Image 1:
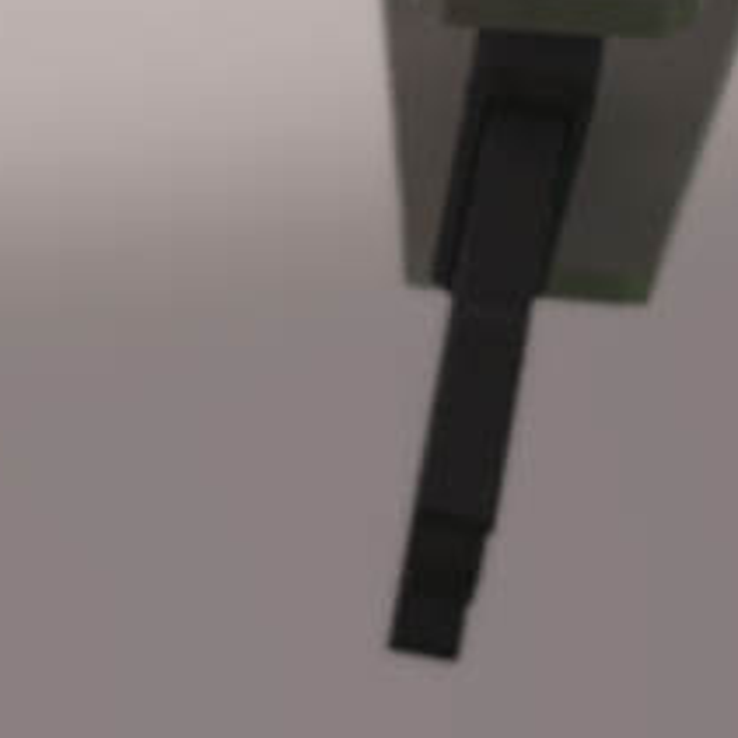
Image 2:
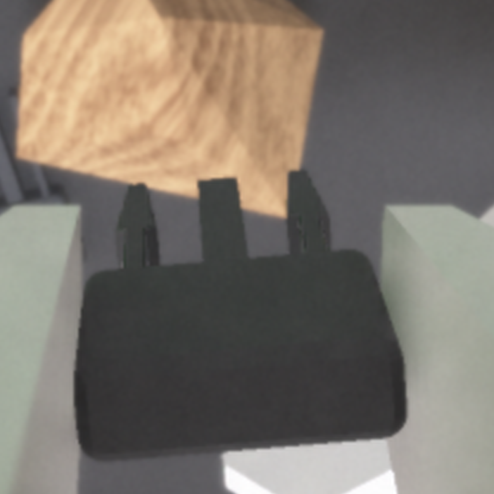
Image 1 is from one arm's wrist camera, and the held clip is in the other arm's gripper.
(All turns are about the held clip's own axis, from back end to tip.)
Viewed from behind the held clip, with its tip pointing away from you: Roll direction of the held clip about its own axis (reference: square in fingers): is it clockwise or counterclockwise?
Counterclockwise

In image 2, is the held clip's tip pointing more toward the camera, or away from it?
Away

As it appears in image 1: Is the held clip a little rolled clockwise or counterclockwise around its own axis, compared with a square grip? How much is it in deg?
5.2° clockwise

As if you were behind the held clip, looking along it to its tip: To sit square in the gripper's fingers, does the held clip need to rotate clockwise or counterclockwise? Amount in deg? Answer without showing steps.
5.2° clockwise
